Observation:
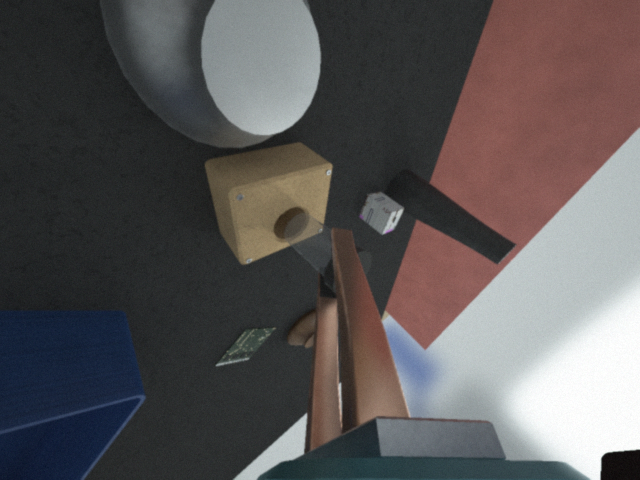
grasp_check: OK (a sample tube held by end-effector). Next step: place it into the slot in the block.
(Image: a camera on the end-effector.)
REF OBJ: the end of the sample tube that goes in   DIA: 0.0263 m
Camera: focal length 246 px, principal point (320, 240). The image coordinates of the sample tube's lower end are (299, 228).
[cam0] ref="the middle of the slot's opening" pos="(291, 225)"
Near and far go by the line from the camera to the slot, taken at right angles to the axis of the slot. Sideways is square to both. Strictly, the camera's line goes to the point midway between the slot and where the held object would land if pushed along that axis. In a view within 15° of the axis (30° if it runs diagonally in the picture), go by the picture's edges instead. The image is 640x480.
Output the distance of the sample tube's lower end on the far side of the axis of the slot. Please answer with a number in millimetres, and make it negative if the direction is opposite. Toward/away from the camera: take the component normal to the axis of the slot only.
2
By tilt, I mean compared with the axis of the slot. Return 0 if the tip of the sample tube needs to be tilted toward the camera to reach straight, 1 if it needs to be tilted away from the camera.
0
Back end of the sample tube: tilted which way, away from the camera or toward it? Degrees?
Toward the camera, 7°
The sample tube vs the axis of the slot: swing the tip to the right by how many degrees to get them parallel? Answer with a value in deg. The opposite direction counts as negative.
5
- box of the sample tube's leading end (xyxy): [285, 214, 311, 242]
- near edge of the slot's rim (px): (282, 216)
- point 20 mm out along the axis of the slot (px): (307, 241)
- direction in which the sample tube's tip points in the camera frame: [-0.61, -0.49, 0.62]
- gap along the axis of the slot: 6 mm
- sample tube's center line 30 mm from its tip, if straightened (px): (323, 254)
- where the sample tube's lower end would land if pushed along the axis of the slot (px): (294, 224)
